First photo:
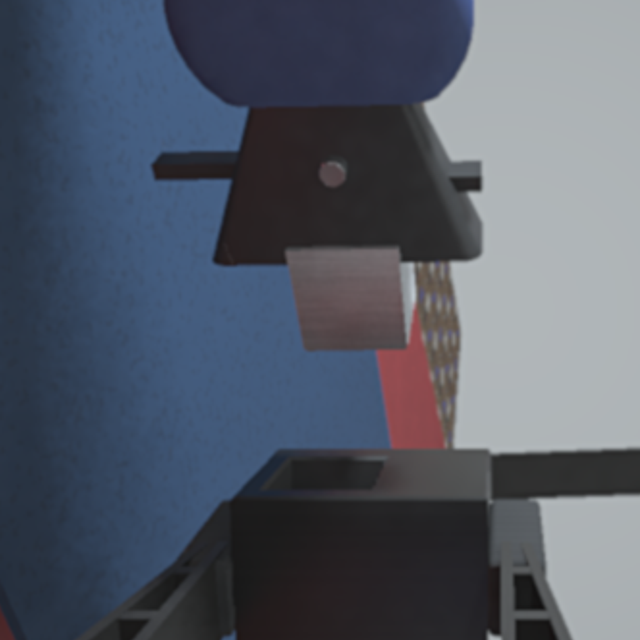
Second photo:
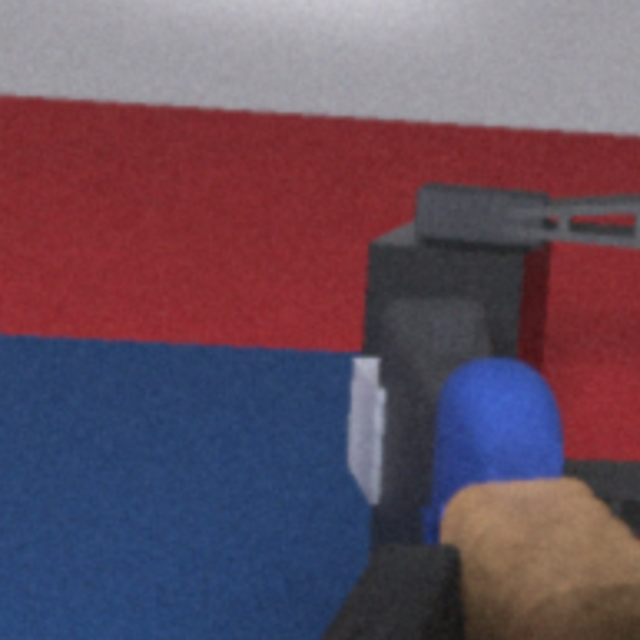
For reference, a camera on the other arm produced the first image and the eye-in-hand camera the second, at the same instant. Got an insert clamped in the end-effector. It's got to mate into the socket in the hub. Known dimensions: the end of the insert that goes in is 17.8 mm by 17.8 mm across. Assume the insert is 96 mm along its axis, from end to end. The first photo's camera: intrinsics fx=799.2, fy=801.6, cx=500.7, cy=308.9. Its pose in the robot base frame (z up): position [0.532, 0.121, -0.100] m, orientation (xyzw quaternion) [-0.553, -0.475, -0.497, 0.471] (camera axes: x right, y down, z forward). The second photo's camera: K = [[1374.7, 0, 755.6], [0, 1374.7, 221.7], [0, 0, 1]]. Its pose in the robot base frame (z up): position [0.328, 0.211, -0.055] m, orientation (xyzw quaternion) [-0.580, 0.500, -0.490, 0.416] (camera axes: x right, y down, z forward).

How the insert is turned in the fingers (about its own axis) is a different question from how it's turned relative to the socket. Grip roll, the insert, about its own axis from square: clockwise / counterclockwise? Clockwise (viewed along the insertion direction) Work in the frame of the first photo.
clockwise

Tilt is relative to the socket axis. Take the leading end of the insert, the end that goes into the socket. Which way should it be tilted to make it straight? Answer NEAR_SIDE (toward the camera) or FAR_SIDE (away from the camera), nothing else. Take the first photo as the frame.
NEAR_SIDE

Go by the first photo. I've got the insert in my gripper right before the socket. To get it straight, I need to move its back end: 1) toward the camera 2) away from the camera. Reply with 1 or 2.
2

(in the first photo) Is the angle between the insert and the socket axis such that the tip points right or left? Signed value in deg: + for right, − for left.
6

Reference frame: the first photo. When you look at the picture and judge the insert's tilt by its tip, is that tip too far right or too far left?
The tip is too far right.

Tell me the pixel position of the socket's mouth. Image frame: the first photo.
(328, 472)

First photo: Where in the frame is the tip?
(362, 323)

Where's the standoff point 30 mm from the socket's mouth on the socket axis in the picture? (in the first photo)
(324, 309)

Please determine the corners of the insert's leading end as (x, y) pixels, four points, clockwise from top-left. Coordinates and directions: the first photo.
(324, 298), (413, 297), (405, 349), (307, 351)

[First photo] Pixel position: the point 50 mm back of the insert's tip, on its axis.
(325, 39)

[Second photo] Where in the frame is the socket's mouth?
(440, 406)

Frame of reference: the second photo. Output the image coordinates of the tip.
(404, 408)

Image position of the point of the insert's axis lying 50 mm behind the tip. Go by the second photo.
(484, 512)

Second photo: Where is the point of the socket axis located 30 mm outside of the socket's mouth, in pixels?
(399, 452)

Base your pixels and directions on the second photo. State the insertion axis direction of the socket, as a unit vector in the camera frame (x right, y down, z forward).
[0.00, -0.12, 0.99]

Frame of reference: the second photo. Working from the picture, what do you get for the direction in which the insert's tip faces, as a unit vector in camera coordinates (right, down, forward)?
[-0.44, -0.16, 0.88]

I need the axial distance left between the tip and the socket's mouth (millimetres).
27.6 mm

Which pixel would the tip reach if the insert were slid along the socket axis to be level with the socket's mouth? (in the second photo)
(442, 370)

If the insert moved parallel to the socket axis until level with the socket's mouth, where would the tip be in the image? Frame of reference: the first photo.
(365, 471)
